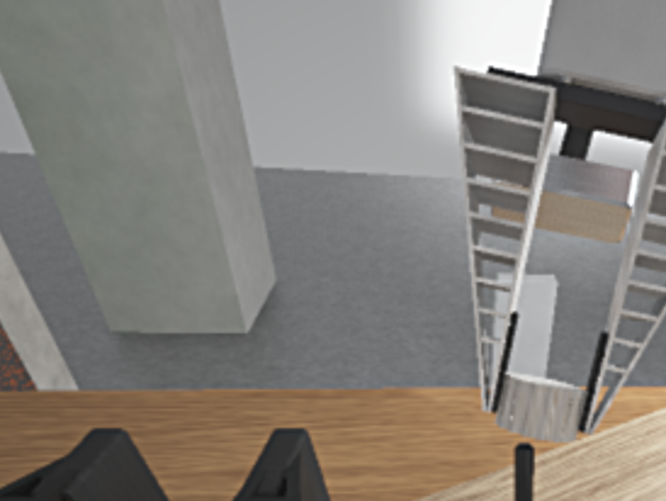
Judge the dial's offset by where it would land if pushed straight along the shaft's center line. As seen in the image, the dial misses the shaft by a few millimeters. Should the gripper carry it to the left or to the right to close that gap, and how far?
To the left, 4.5 mm
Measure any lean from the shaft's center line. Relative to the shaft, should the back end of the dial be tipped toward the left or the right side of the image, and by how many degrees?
Toward the left side, 12 degrees
